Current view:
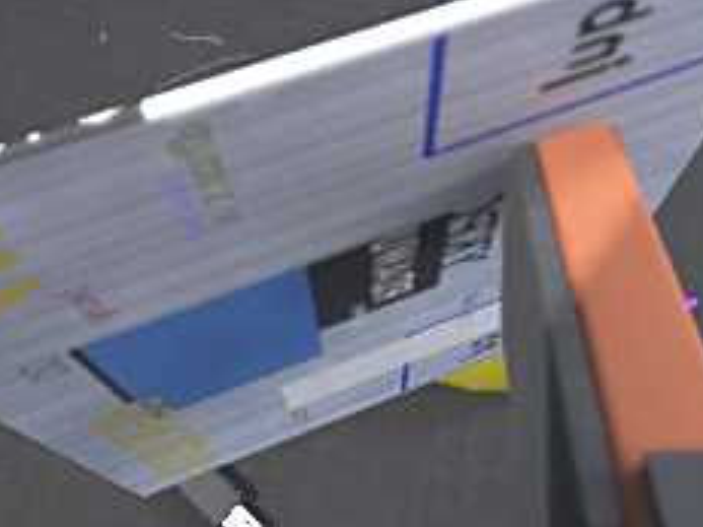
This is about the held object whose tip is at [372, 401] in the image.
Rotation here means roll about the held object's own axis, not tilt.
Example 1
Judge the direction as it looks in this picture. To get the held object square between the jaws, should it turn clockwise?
yes
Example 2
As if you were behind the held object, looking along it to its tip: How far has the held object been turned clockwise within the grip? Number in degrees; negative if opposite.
-21
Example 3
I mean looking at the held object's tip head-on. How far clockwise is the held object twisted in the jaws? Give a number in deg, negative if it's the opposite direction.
21
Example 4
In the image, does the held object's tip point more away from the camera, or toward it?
away
